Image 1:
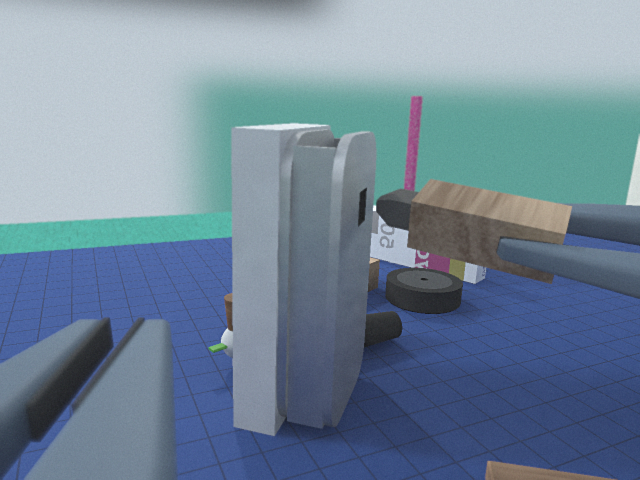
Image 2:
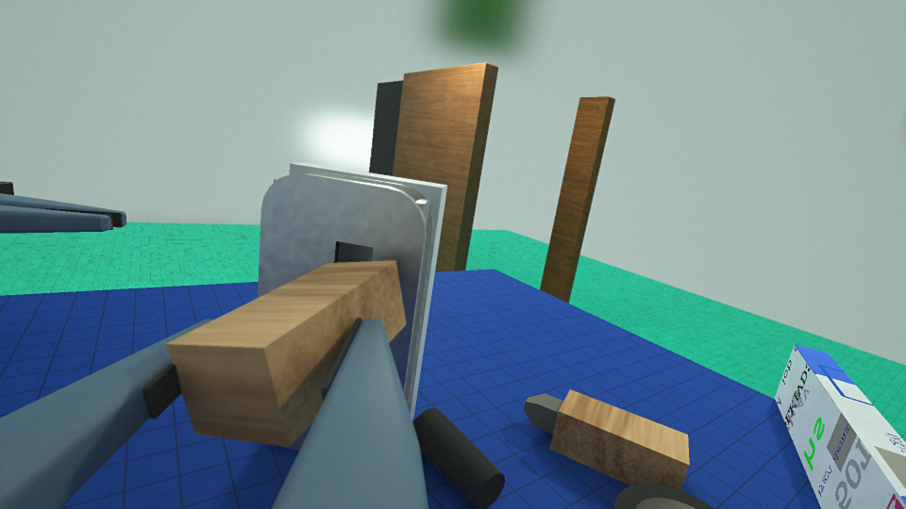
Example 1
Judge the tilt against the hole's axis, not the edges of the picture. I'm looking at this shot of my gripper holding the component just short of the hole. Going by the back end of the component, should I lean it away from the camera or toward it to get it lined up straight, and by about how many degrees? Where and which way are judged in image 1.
Away from the camera, 9.7°
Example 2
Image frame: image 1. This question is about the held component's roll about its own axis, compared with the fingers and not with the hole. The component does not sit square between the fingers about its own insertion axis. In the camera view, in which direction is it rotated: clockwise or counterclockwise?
Counterclockwise
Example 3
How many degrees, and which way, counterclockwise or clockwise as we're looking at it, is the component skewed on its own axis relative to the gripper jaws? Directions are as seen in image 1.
7.5 degrees counterclockwise
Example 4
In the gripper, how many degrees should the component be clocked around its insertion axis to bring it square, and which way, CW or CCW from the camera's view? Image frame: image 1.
7.5° CW
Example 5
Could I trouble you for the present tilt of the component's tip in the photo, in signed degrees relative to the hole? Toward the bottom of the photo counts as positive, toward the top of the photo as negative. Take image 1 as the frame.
-7.1°
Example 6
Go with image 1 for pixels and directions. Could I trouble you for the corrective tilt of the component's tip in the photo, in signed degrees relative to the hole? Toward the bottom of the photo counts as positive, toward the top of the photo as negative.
+7.1°
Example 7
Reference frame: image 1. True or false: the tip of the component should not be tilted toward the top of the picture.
True
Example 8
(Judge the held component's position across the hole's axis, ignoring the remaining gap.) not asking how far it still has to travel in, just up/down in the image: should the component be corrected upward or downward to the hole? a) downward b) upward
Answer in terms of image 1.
a
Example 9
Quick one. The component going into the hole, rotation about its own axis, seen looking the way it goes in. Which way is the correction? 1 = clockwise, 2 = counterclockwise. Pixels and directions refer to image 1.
1
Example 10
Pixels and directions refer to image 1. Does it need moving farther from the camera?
No.
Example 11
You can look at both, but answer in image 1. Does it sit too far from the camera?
Yes.
